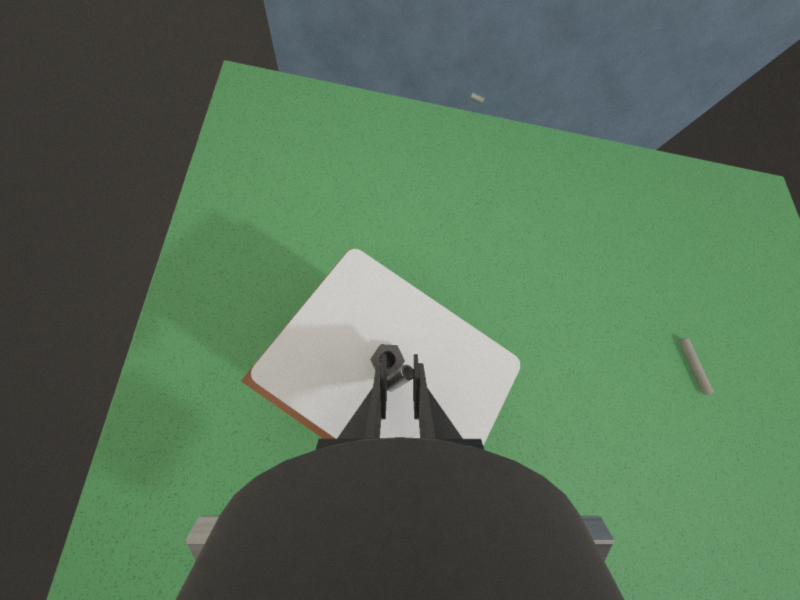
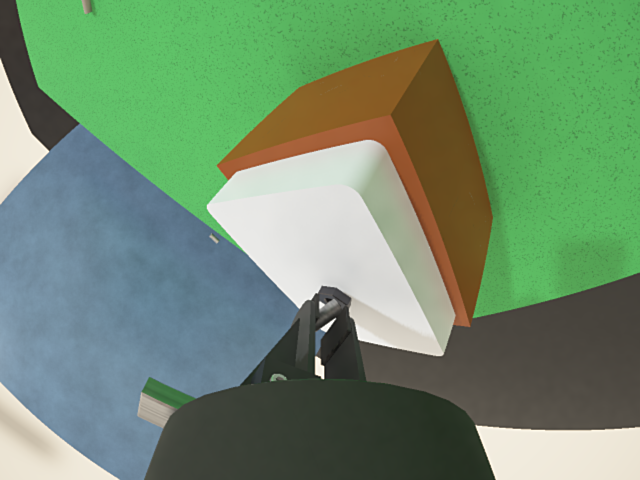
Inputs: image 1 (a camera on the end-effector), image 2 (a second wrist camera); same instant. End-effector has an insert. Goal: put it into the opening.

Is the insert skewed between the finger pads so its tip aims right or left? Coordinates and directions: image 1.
Left

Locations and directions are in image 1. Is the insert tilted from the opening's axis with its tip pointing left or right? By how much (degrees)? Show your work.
Tip at [389, 384]
10 mm back along its center line: [401, 376]
If it were straight, that would be at [392, 383]
The difference has a component of 8.6 px right
At about 2.25 px/mm, that's 8.6 / 2.25 = 3.8 mm
Its rear end leans asin(3.8 / 10) = 22° that way, so its tip points left
Answer: Left, 22°

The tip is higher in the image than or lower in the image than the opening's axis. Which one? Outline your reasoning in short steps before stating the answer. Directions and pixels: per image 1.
Tip at [389, 384], opening at [388, 359]
Gap along the axis ≈ 4.1 mm
Pushed straight in, it lands at [388, 384]
Its miss has a component of 24.6 px toward the bottom of the picture
Scale that way ≈ 2.12 px/mm
Offset = 24.6 / 2.12 = 11.6 mm
Answer: Lower

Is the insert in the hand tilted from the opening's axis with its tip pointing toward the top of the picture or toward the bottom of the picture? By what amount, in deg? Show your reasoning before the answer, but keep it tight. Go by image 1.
Tip at [389, 384]
10 mm back along its center line: [401, 376]
If it were straight, that would be at [392, 383]
The difference has a component of 7.3 px toward the top of the picture
At about 2.36 px/mm, that's 7.3 / 2.36 = 3.1 mm
Its rear end leans asin(3.1 / 10) = 18° that way, so its tip points toward the bottom of the picture
Answer: Down, 18°

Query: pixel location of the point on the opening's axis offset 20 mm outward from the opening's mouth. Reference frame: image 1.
[394, 355]

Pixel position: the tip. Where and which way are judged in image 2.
[338, 305]

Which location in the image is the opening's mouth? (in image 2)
[332, 303]

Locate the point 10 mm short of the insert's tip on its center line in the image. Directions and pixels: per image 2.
[319, 319]

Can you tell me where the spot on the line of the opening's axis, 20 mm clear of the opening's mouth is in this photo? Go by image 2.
[312, 340]

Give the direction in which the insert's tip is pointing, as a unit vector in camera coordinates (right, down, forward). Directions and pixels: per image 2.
[0.82, -0.54, 0.20]

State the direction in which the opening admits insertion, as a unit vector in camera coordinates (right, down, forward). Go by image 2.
[0.45, -0.74, 0.50]

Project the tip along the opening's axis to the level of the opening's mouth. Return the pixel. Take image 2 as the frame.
[342, 297]

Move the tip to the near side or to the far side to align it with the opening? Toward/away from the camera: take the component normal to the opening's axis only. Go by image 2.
Far side

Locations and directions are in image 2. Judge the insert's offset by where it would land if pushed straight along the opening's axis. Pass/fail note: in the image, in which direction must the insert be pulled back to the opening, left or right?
Left

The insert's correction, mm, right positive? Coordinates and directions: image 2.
-2.9 mm
